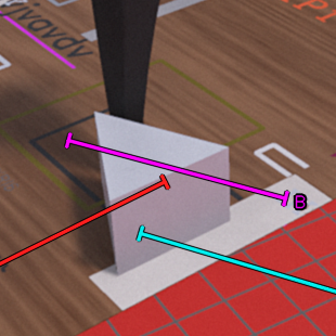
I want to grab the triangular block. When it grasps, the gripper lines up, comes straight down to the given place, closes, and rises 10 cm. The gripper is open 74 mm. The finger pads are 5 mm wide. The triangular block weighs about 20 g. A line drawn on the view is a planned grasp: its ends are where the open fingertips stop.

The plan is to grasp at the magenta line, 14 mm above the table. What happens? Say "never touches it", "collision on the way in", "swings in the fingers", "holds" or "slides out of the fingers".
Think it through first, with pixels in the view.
Open fingertips: (68, 140) and (285, 198)
Way in: clear.
The fingers overlap it by 13 mm from their tips.
Width at the pads: 44 mm
Once gripped, the pads press on it head-on.
Weight: about 20 g
Center of mass: (147, 189), 12 mm horizontally from the middle of where it's gripped
The pads can hold that.
Answer: holds
